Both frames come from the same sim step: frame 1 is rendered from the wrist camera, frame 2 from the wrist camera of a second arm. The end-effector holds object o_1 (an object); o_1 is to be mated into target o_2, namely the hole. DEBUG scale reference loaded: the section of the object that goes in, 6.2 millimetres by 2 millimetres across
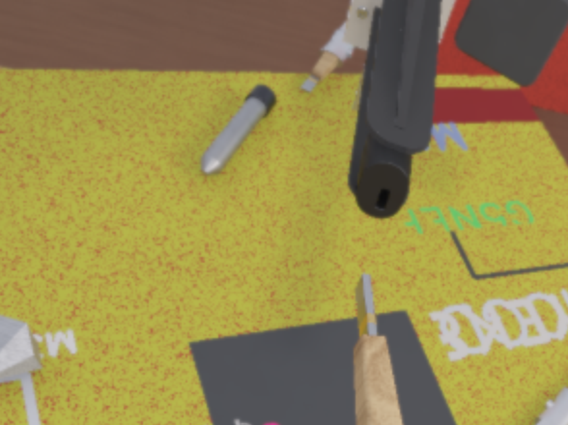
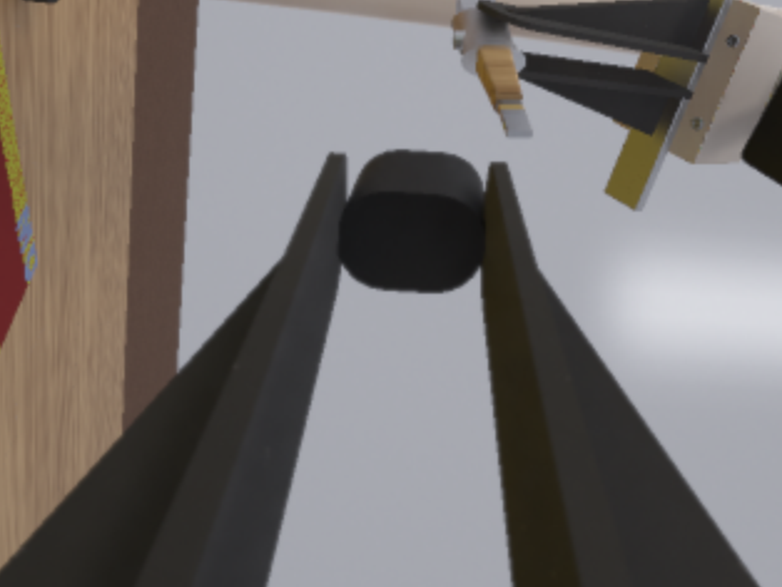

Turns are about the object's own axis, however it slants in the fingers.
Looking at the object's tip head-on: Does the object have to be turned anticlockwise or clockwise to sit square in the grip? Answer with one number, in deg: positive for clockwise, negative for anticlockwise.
18.2
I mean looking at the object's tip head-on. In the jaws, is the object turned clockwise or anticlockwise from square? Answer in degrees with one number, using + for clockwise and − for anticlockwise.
-18.2
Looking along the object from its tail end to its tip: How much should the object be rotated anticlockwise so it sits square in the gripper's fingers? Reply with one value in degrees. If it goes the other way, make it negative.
18.2
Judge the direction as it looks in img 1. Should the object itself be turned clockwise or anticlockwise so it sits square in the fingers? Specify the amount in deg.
18.2 degrees anticlockwise
